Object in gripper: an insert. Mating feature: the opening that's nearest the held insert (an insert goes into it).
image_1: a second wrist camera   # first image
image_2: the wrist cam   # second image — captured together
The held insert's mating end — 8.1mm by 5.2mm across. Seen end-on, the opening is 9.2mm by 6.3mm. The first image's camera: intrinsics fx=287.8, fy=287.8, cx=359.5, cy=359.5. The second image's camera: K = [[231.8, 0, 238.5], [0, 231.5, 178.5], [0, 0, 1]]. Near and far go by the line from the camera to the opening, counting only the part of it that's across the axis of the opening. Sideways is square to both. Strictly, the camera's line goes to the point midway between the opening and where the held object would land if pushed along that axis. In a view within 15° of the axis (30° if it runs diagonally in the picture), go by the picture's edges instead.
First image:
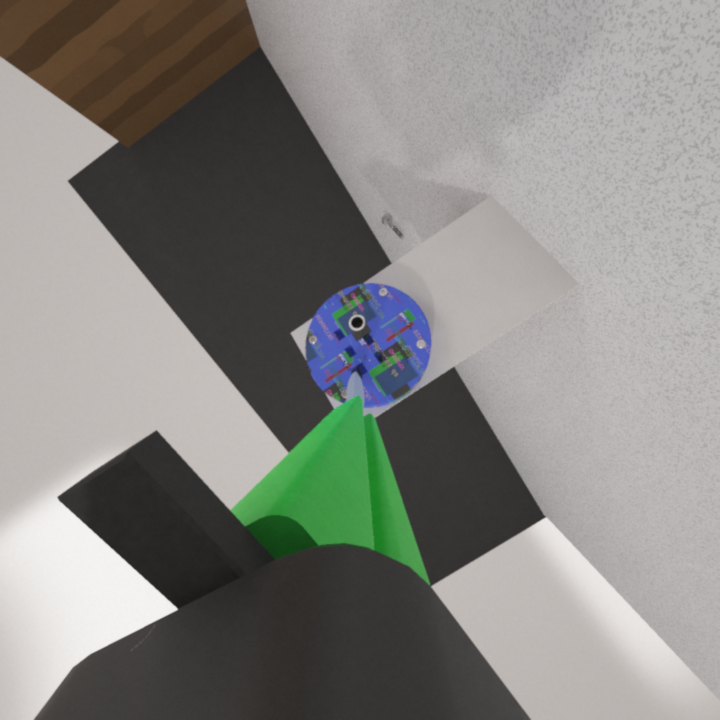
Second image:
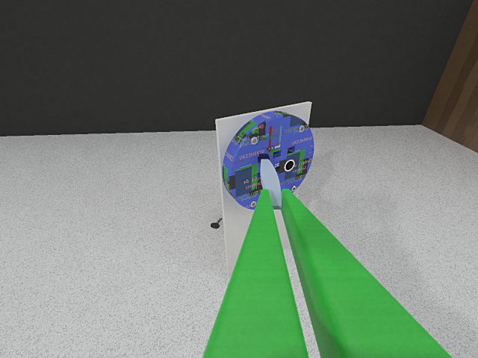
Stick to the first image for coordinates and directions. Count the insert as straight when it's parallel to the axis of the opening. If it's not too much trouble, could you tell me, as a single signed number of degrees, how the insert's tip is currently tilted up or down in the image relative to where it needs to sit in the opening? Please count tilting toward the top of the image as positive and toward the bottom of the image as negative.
+28°
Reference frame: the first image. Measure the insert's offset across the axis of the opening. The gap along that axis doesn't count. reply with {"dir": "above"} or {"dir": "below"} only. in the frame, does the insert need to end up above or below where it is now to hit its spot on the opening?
{"dir": "above"}
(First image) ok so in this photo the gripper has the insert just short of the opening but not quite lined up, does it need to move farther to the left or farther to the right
farther to the right
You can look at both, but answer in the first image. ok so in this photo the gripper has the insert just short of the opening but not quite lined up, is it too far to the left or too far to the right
too far to the left
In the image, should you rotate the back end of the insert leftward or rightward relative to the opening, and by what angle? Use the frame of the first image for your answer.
Leftward, 10°
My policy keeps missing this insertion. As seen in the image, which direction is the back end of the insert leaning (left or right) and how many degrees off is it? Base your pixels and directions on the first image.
Right, 10 degrees
